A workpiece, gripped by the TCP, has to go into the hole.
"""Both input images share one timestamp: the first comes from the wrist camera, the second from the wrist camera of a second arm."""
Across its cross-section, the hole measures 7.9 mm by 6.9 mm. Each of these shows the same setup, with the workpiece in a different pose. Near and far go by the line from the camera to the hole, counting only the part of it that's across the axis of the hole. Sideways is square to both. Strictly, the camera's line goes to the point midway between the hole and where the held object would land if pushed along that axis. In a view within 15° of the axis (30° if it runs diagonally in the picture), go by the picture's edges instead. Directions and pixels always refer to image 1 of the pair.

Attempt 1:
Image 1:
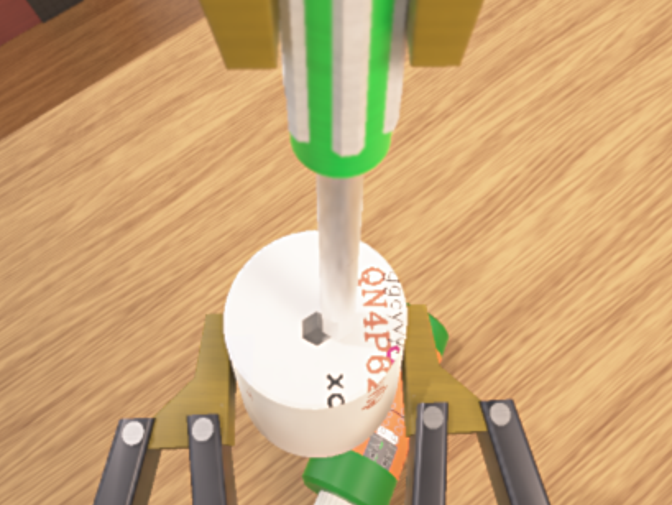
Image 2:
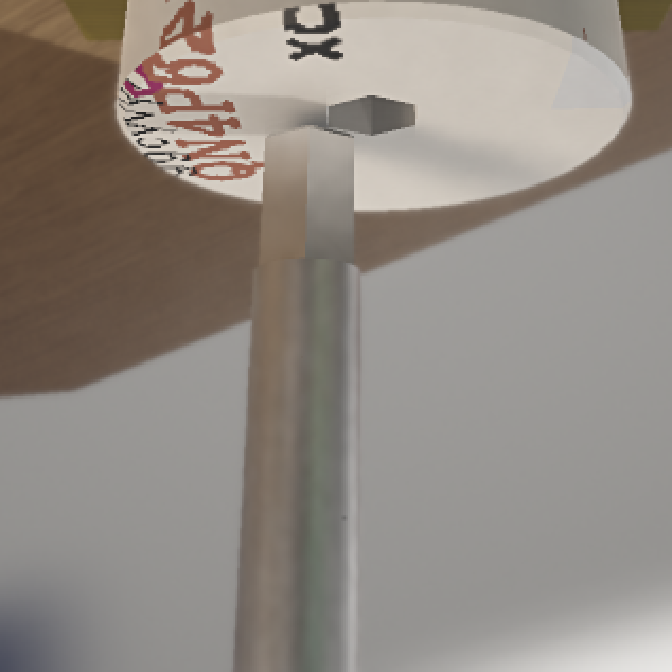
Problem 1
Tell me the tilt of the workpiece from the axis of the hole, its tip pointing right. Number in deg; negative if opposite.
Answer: -1
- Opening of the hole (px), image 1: [316, 328]

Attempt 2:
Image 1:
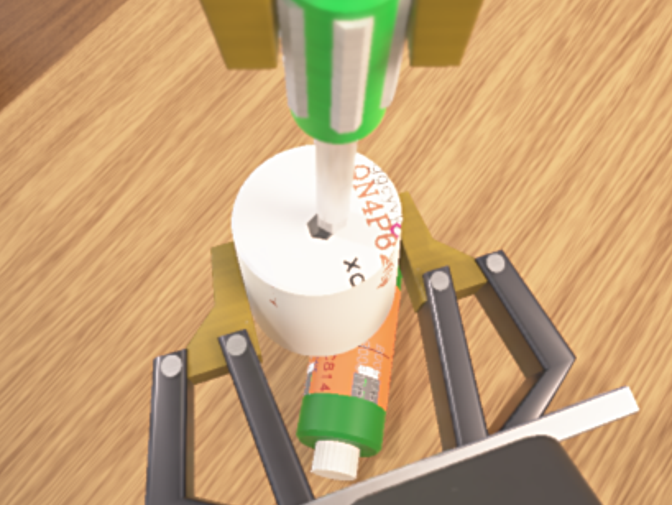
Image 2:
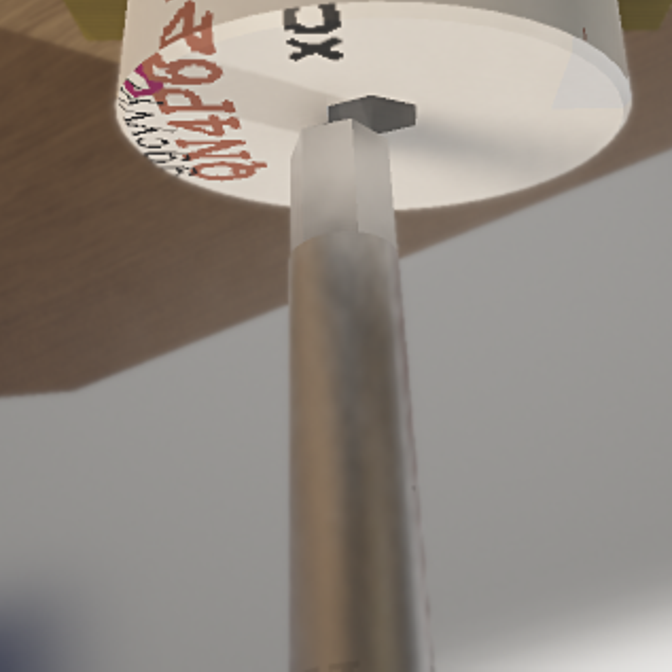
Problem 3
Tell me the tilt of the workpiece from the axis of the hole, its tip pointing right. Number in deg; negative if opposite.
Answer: -1
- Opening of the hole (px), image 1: [322, 226]

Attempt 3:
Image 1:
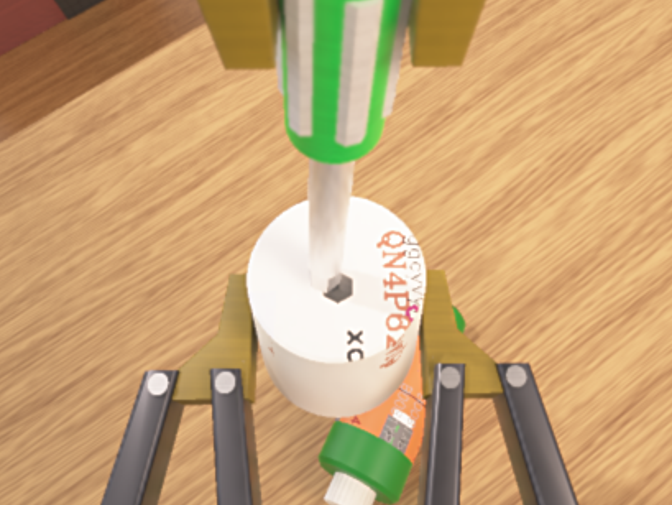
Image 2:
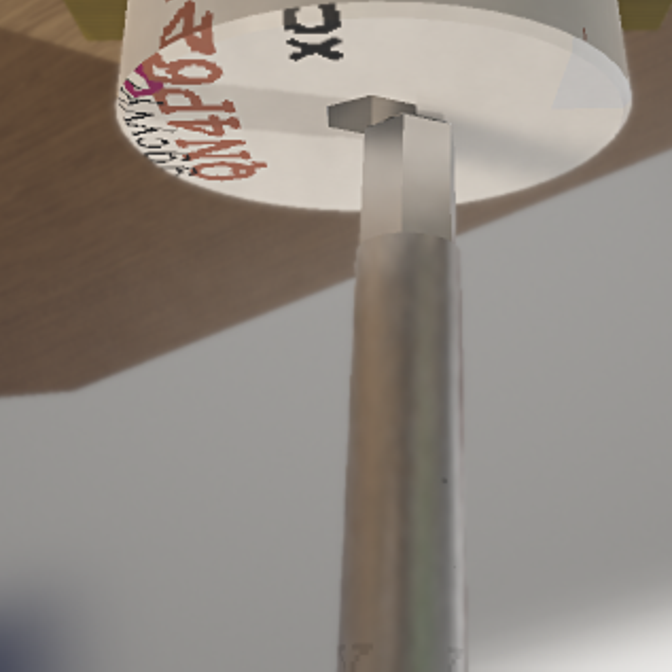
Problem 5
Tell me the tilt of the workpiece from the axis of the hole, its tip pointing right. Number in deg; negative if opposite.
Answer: -3
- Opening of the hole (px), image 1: [337, 287]

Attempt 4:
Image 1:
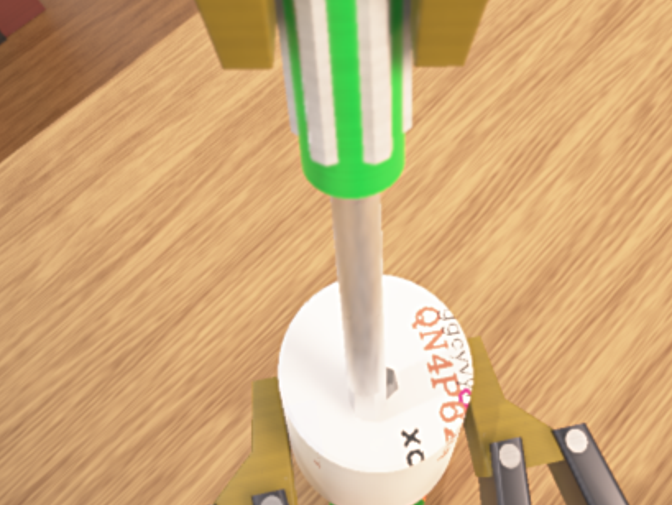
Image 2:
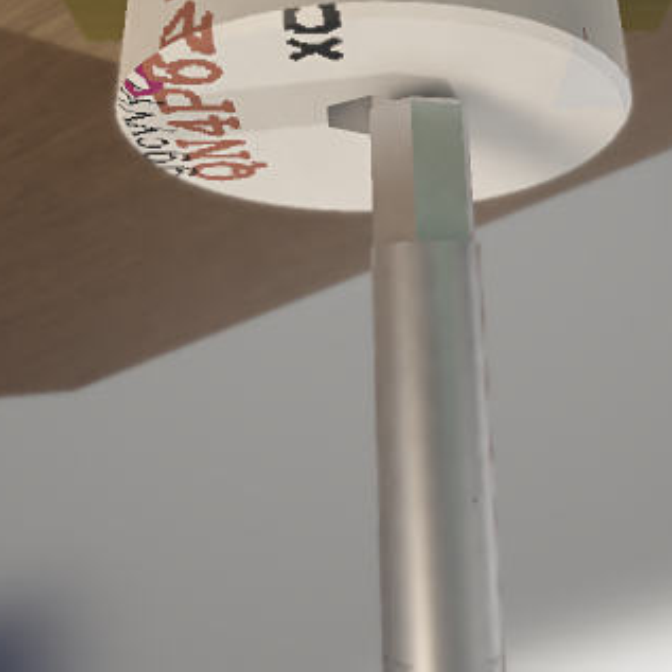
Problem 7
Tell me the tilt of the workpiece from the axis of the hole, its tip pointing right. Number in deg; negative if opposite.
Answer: 3
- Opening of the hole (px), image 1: [380, 382]

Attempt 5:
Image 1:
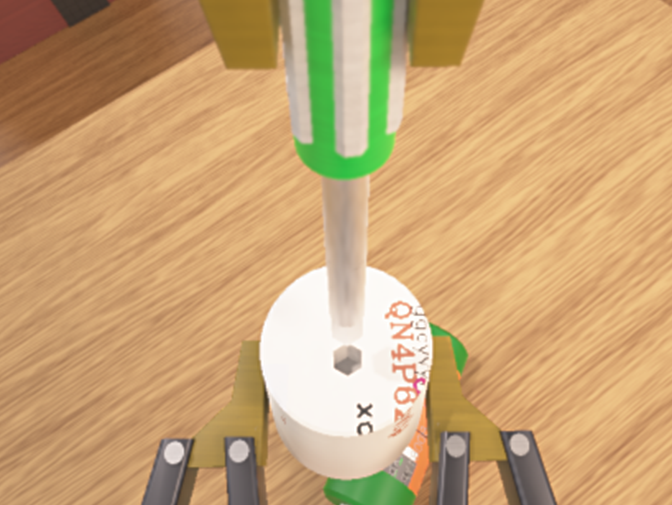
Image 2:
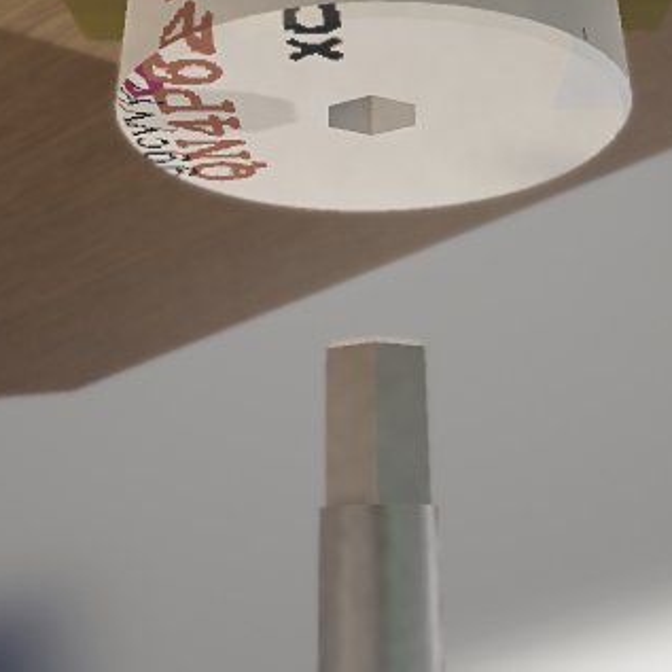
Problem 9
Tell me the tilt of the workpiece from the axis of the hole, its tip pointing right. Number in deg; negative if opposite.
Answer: 0
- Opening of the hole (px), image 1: [347, 359]

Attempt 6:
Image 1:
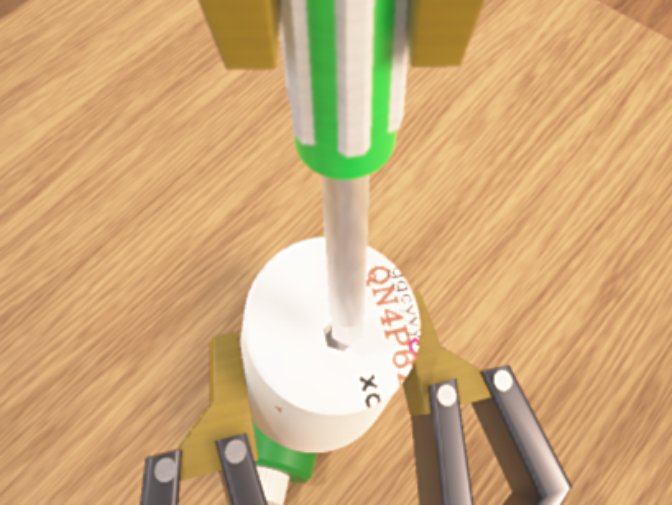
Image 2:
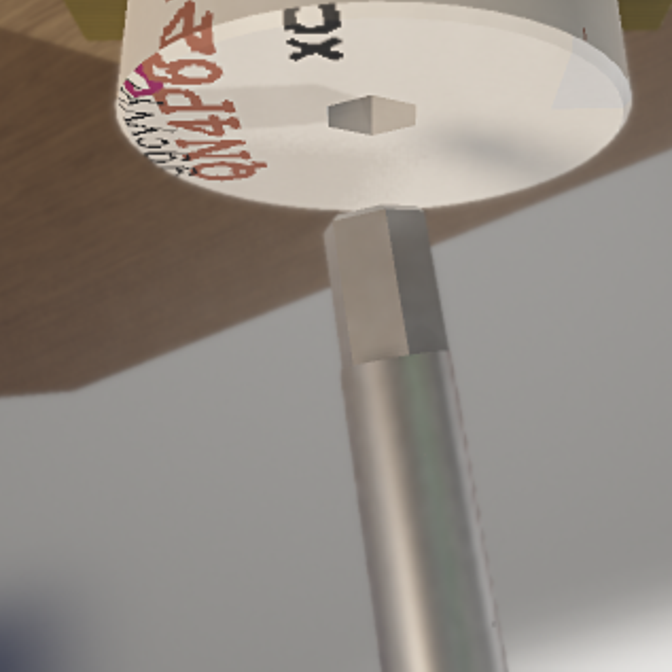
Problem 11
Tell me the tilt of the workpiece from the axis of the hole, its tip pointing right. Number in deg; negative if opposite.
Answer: 10
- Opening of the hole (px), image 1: [339, 334]
